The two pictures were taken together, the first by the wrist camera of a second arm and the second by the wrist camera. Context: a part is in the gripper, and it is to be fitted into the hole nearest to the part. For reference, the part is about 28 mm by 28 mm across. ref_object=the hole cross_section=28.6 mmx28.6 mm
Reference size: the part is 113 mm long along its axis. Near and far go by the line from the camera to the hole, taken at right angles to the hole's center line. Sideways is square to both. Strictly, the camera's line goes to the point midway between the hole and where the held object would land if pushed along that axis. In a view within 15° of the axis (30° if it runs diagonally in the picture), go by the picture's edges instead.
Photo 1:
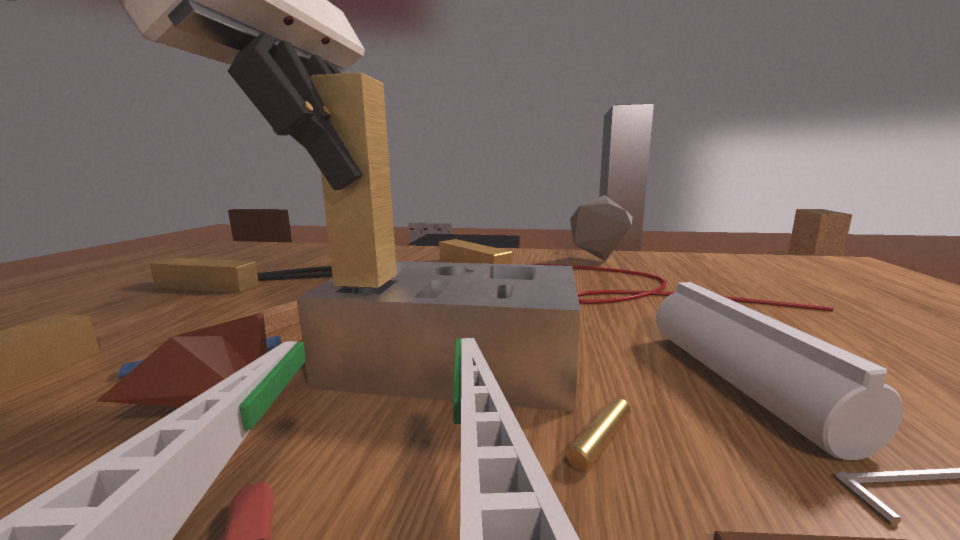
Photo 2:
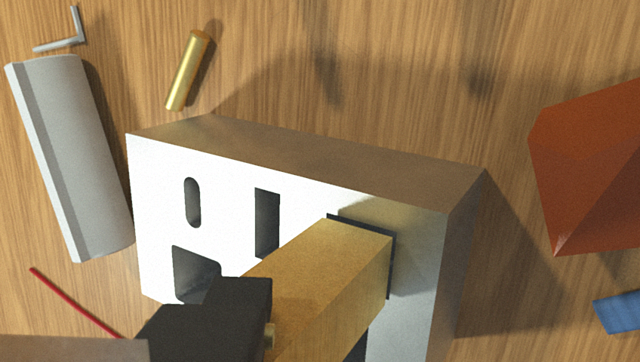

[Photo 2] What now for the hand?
It's lined up and straight, so slide it straight in.

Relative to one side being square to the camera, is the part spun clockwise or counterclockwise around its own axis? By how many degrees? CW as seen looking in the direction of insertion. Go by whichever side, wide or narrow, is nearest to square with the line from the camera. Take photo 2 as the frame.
counterclockwise, 34°
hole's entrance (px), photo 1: [367, 286]
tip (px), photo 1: [366, 281]
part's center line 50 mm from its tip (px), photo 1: [359, 198]
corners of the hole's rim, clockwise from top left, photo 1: [333, 292], [356, 278], [398, 280], [380, 294]
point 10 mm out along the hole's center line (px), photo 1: [366, 270]
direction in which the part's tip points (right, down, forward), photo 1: [0.01, 0.97, 0.26]
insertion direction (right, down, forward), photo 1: [0.01, 0.97, 0.26]
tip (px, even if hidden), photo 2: [354, 259]
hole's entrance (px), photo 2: [357, 256]
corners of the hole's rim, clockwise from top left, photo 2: [326, 212], [397, 232], [389, 300], [322, 276]
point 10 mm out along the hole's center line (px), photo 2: [345, 267]
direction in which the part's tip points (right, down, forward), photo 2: [0.50, -0.29, 0.82]
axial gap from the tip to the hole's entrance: 0.32 cm
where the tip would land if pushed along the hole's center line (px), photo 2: [358, 256]
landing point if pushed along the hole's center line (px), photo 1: [367, 286]
